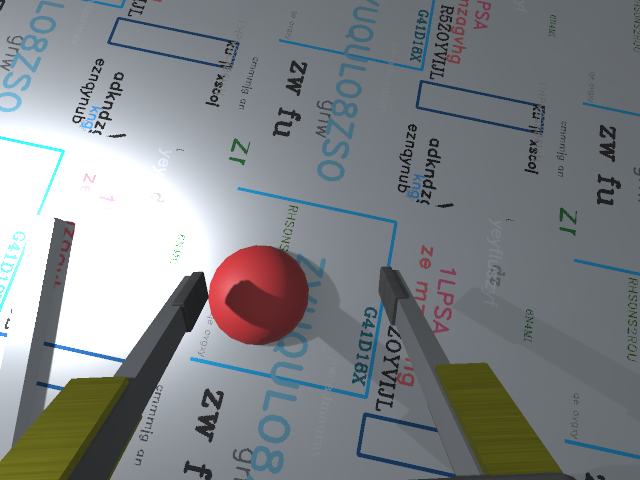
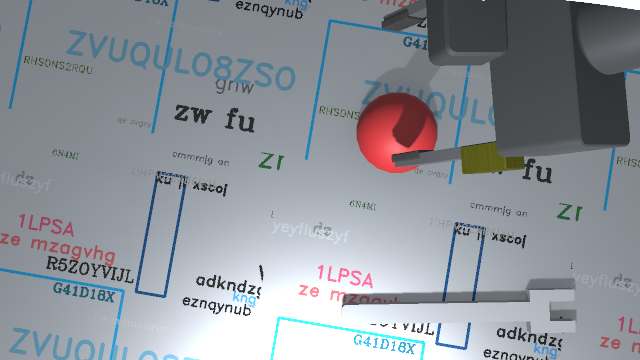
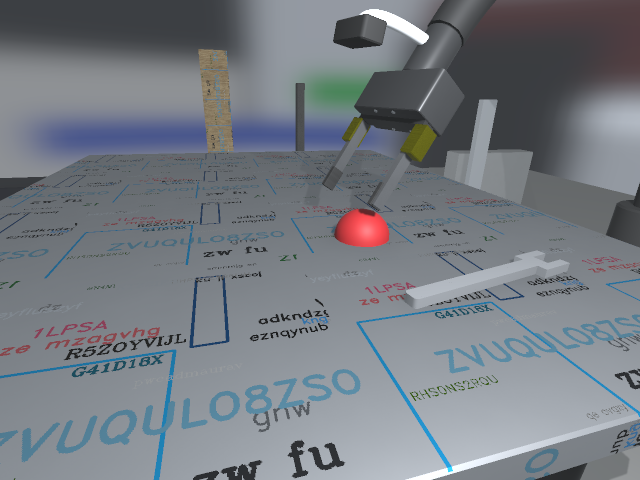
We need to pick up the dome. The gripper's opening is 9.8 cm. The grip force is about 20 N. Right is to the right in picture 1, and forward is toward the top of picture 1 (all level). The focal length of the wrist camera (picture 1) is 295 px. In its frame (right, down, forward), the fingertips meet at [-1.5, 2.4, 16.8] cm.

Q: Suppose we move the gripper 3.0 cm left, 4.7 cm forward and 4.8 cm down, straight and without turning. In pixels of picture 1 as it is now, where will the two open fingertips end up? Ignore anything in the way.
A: [192, 223] and [323, 220]

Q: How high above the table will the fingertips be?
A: -0.1 cm

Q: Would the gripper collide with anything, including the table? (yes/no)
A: yes

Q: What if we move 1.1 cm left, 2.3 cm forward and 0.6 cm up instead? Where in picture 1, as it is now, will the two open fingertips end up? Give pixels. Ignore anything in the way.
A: [185, 242] and [360, 237]

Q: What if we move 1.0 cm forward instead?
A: [207, 267] and [378, 263]

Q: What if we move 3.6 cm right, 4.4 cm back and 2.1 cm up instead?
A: [261, 377] and [466, 369]

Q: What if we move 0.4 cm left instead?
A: [199, 284] and [372, 279]

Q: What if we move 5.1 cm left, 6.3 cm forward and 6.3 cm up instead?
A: [29, 114] and [282, 112]

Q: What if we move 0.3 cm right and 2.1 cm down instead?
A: [223, 285] and [376, 281]

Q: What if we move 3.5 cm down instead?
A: [224, 286] and [367, 282]
